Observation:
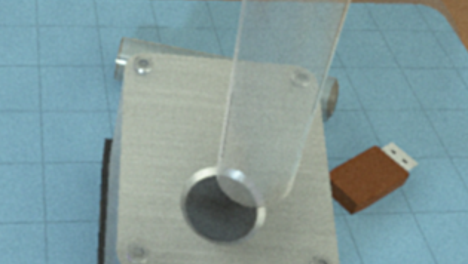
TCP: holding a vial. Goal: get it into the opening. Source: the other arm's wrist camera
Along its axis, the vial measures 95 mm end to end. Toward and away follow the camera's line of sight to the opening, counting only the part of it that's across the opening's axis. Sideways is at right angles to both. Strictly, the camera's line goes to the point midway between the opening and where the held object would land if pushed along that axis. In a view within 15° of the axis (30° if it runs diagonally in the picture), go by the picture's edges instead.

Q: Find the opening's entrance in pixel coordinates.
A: (222, 205)
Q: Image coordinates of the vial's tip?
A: (254, 177)
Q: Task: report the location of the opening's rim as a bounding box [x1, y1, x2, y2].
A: [186, 172, 259, 239]
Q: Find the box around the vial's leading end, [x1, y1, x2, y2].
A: [220, 150, 288, 205]
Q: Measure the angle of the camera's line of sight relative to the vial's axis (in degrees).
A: 35
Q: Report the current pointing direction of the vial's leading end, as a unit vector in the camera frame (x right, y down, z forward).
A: [0.02, 0.58, 0.81]
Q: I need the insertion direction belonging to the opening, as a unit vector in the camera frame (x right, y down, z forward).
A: [-0.09, 0.48, 0.87]
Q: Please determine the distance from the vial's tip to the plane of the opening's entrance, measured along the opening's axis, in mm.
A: 13.2
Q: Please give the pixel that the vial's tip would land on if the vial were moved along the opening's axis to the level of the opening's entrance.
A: (241, 198)
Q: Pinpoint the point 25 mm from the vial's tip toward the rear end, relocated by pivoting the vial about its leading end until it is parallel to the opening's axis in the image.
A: (282, 127)
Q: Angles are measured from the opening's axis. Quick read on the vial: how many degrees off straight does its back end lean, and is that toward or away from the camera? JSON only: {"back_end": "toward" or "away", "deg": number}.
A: {"back_end": "away", "deg": 3}
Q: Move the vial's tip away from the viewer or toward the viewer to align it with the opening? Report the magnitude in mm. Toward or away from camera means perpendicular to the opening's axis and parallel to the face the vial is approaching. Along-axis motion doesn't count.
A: 4.6 mm toward
